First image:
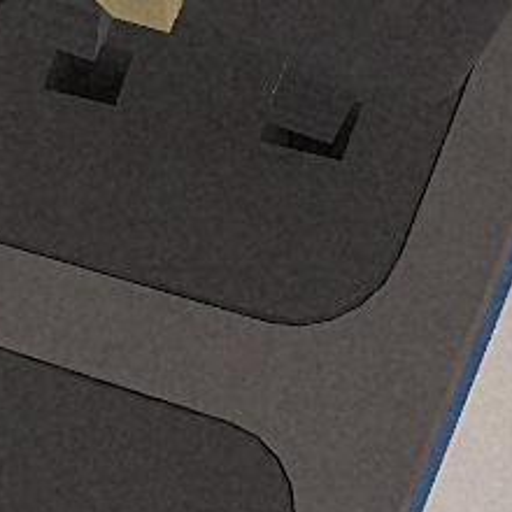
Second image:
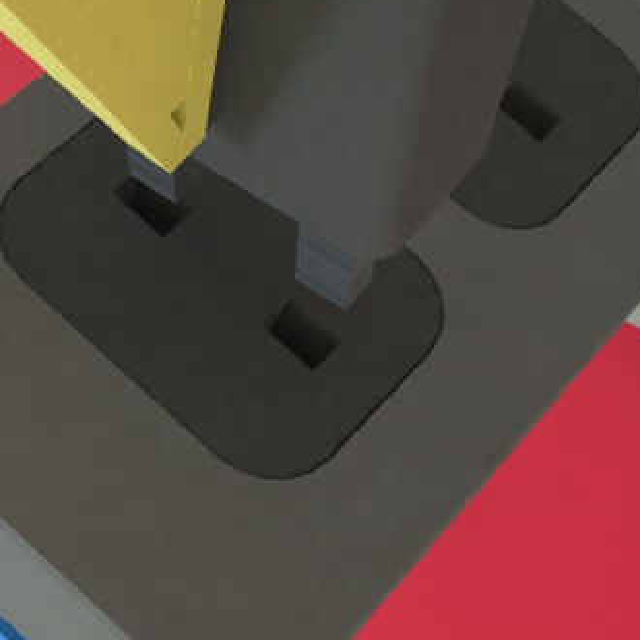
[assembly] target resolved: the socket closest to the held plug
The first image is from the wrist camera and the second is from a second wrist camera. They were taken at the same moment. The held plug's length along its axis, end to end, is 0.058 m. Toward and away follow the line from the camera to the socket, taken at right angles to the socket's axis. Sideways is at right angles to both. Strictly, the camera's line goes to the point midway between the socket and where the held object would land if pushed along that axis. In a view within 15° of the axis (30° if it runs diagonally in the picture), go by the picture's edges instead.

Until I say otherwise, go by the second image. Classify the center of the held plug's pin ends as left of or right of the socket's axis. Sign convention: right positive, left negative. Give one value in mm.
0

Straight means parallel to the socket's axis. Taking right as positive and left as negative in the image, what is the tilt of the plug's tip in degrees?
17°

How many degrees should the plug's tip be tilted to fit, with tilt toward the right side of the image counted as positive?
-17°

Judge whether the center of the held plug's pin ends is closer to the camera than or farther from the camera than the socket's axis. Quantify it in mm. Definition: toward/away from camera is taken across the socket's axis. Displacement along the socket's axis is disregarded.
farther, 1 mm
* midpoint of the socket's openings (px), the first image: (195, 95)
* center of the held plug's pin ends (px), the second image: (246, 229)
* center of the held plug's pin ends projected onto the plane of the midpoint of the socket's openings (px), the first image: (193, 101)
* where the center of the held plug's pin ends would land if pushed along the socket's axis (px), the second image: (230, 263)
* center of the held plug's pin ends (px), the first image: (184, 74)

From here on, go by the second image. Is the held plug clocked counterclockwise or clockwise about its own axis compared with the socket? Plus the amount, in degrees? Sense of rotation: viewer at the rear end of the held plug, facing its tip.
counterclockwise, 1°
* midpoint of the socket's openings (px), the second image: (226, 266)
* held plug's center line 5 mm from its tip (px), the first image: (193, 39)
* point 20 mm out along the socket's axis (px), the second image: (293, 126)

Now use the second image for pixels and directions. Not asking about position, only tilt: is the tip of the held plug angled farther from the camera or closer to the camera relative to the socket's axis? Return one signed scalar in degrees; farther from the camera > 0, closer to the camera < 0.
+8

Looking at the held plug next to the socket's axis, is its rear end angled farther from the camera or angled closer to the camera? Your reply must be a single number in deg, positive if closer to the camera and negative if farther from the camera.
+8
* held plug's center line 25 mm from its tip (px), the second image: (245, 21)
